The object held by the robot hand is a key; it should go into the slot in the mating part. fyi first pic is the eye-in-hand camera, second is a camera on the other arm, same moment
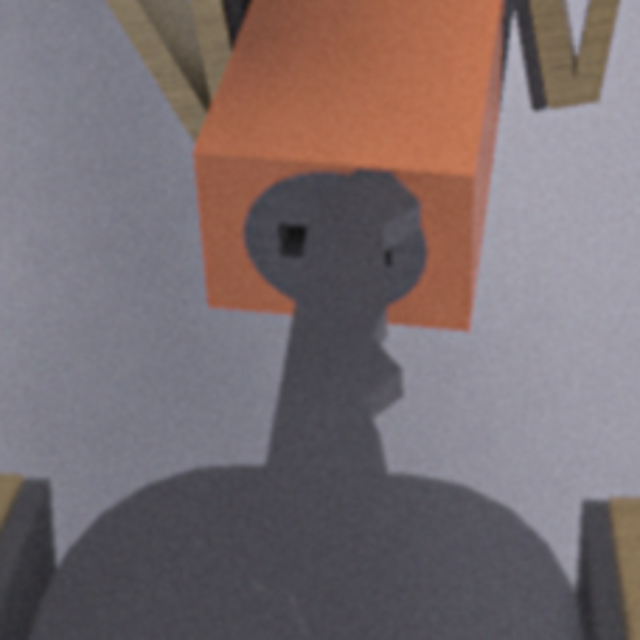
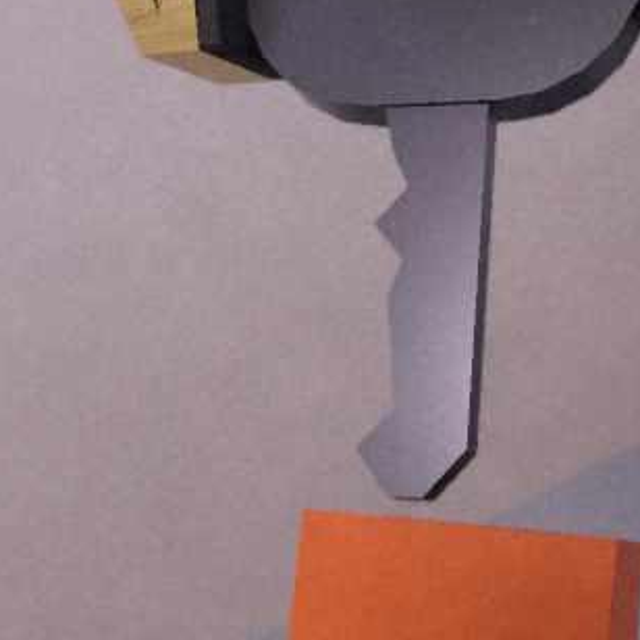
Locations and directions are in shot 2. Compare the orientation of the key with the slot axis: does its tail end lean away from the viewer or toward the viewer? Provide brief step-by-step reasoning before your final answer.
Tip at (410,499)
30 mm back along its center line: (443,41)
If it were straight, that would be at (461,31)
The difference has a component of 11.4 px away from the viewer
At about 6.49 px/mm, that's 11.4 / 6.49 = 1.8 mm
Its tail end leans asin(1.8 / 30) = 3° that way, so its tip points toward the viewer
Answer: away
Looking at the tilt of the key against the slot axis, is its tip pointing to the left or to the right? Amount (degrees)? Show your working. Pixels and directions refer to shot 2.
Tip at (410,499)
30 mm back along its center line: (443,41)
If it were straight, that would be at (461,31)
The difference has a component of 18.8 px to the left
At about 15.48 px/mm, that's 18.8 / 15.48 = 1.2 mm
Its tail end leans asin(1.2 / 30) = 2° that way, so its tip points to the right
Answer: right, 2°
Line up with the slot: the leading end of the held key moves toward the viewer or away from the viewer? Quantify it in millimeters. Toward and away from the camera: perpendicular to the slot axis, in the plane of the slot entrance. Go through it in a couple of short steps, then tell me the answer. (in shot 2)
Shot 2: tip at (410,499), slot at (486,526)
Shot 1: tip at (373,182), slot at (334,244)
Let g be the gap along the axis, d the offset away from shot 2's camera, and s the offset to the right in shot 2
s ≈ -4.9 mm
In shot 2 it looks 1.2 mm out along the axis: 1.0 g = 1.2
In shot 1 it looks -4.7 mm out along the axis: 0.68 g + 0.64 d + 0.35 s = -4.7
Solving: g = 1.2 mm, d = -5.9 mm
Answer: away, 5.9 mm
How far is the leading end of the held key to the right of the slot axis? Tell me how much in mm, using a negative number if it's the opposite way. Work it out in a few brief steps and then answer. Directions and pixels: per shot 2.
Tip at (410,499), slot at (486,526)
Gap along the axis ≈ 1.2 mm
Pushed straight in, it lands at (408,518)
Its miss has a component of 77.6 px to the left
Scale that way ≈ 15.71 px/mm
Offset = 77.6 / 15.71 = 4.9 mm
Answer: -4.9
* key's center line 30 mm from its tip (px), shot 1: (320,568)
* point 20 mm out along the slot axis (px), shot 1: (278,465)
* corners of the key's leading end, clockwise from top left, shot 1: (357,168), (389,170), (390,196), (358,194)
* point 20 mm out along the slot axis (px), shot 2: (515,233)
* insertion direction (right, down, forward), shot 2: [-0.10, 0.99, -0.11]
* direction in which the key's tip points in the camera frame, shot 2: [-0.05, 0.98, -0.17]
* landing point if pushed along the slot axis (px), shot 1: (376,171)
